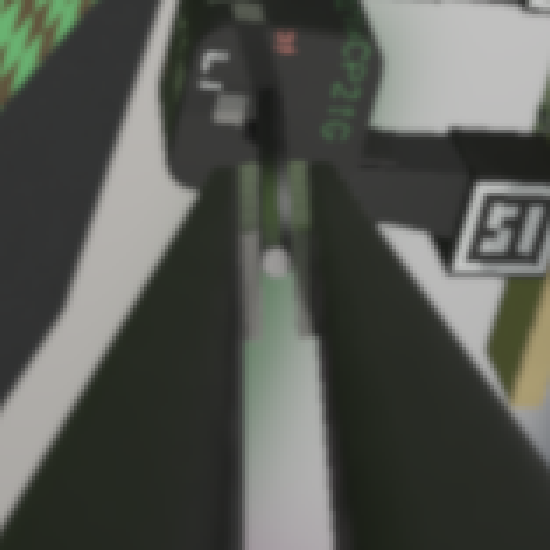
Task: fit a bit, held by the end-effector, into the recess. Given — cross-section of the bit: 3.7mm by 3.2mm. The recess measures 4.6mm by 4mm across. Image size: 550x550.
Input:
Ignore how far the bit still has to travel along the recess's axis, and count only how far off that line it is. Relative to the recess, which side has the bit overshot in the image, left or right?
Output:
Right
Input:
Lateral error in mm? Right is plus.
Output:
2 mm
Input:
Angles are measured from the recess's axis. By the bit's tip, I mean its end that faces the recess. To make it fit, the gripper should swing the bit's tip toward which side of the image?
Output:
Left
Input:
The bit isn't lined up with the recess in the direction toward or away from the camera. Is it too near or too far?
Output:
Too near
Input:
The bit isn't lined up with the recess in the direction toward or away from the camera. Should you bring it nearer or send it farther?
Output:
Farther
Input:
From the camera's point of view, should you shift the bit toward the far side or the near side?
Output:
The far side
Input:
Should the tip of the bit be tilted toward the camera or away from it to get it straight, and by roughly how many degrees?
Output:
Toward the camera, 14.5°
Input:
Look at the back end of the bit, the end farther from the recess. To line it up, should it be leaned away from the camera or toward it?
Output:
Away
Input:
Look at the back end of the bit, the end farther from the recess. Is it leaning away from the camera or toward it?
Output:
Toward it
